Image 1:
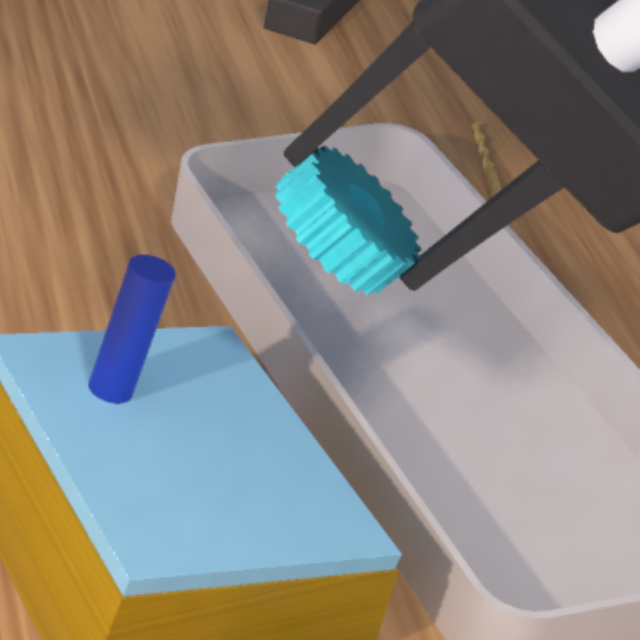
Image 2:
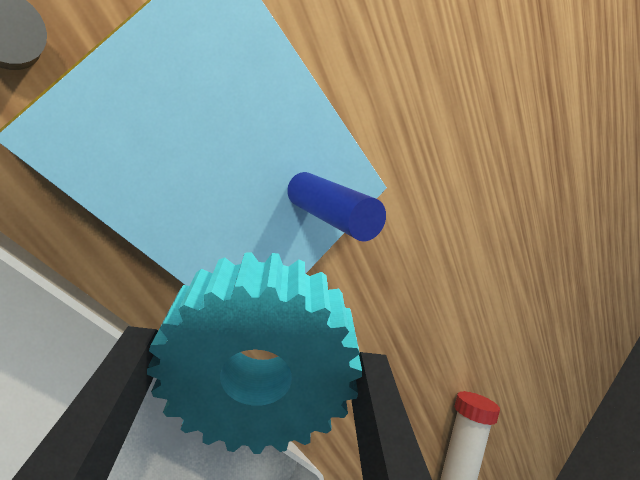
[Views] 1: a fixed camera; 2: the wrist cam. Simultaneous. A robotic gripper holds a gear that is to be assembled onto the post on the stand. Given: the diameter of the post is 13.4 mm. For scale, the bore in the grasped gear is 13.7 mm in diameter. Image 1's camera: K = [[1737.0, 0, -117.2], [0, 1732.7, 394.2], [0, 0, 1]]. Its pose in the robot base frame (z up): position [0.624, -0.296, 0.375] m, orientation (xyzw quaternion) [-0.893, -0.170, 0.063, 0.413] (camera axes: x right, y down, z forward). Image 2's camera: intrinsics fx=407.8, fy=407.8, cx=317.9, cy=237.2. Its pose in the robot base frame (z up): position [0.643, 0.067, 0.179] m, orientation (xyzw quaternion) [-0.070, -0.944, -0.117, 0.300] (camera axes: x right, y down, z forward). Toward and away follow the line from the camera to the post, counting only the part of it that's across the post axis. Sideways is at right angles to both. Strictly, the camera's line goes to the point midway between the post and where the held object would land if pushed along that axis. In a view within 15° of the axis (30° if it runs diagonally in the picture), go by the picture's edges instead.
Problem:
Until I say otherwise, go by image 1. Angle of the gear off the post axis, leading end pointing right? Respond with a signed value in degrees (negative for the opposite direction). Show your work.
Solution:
Leading end at [329, 235]
10 mm back along its center line: [357, 212]
If it were straight, that would be at [342, 204]
The difference has a component of 16.6 px right
At about 3.81 px/mm, that's 16.6 / 3.81 = 4.4 mm
Its tail end leans asin(4.4 / 10) = 26° that way, so its leading end points left
Answer: -26

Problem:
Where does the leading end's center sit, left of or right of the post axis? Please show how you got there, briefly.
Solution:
Leading end at [329, 235], post at [152, 268]
Gap along the axis ≈ 20.1 mm
Pushed straight on, it lands at [304, 295]
Its miss has a component of 152.2 px right
Scale that way ≈ 3.65 px/mm
Offset = 152.2 / 3.65 = 41.7 mm
Answer: Right
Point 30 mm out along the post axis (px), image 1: [184, 175]
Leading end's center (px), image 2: [262, 335]
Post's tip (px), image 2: [367, 219]
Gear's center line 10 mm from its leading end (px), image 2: [257, 365]
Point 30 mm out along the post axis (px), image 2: [441, 254]
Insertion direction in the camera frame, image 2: [-0.47, -0.31, 0.83]
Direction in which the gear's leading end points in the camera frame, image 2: [-0.04, -0.39, 0.92]
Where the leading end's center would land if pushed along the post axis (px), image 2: [234, 296]

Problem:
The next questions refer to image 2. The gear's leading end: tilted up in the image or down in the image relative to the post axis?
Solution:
Up

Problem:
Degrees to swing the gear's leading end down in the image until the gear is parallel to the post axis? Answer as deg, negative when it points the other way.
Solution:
20

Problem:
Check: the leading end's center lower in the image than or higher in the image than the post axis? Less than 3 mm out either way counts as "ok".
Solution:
Lower

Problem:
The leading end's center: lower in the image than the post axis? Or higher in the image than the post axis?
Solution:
Lower
